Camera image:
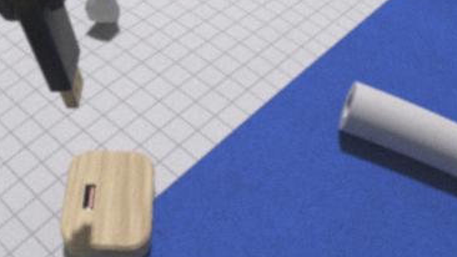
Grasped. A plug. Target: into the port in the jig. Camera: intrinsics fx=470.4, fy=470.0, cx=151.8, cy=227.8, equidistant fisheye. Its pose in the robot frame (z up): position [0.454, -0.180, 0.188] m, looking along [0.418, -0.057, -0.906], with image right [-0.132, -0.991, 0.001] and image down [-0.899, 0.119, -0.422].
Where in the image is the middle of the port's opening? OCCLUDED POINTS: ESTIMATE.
(89, 196)

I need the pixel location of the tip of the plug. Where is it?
(75, 95)

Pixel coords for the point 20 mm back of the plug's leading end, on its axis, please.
(59, 53)

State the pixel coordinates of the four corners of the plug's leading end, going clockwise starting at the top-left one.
(71, 82), (84, 81), (79, 108), (66, 109)

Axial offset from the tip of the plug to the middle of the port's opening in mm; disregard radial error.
55 mm

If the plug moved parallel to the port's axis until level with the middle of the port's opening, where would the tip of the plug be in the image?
(92, 178)

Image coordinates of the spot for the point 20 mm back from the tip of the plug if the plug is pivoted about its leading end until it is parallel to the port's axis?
(67, 52)

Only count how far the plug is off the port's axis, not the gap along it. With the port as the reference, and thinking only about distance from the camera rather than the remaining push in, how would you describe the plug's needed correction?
Closer to the camera

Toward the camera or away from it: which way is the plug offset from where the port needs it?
Away

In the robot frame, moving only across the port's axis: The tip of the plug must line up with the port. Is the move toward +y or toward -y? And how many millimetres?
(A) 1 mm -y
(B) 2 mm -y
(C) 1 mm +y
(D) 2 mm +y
D

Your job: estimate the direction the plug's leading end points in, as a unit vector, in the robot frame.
[-0.02, -0.12, -0.99]

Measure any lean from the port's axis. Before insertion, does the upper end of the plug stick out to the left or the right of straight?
left

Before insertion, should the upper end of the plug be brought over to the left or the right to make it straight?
right

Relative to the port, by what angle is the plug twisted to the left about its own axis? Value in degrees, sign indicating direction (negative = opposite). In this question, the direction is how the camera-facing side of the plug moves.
0

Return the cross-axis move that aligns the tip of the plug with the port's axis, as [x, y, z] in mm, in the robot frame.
[-8.6, 2.1, 0.0]

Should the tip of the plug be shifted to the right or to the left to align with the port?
left

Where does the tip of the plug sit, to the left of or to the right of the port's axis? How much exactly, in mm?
3 mm right

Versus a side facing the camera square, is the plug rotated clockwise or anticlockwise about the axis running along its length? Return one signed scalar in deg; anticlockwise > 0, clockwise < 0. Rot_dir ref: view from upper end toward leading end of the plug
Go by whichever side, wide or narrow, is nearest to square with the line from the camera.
-24

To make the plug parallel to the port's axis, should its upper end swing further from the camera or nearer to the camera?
nearer

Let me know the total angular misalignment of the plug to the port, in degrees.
7
